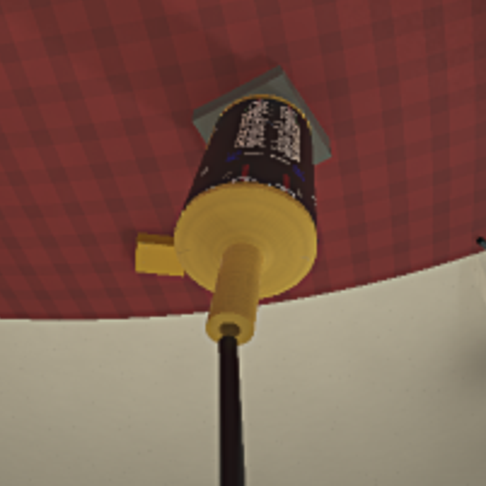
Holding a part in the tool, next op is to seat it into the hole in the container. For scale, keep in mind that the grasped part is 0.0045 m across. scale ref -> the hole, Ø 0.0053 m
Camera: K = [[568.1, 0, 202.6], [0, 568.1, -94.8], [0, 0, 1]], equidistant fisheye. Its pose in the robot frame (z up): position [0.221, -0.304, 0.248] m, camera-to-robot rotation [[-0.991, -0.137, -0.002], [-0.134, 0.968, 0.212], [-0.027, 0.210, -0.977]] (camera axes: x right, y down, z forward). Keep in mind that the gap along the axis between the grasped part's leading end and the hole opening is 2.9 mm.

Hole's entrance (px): (229, 330)
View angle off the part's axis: 42°

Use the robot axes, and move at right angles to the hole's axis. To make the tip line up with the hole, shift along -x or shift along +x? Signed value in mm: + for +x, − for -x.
+0.2

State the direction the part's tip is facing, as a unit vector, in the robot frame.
[-0.02, 0.24, -0.97]
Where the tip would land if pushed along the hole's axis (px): (229, 334)

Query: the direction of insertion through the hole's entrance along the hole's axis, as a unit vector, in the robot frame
[-0.16, 0.19, -0.97]

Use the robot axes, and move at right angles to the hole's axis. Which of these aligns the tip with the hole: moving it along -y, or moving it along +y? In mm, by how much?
-y, 1.3 mm
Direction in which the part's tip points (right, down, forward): [0.02, 0.03, 1.00]

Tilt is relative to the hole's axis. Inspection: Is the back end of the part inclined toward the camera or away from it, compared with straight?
The back end is inclined 3° toward the camera.

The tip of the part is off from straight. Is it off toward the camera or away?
away

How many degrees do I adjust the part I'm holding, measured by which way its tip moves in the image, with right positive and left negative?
8°
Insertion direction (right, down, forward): [0.16, 0.00, 0.99]
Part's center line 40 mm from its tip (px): (232, 474)
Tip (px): (228, 341)

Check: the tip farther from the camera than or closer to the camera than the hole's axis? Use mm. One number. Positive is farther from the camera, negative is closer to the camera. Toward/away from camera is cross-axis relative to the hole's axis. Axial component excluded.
+1.4
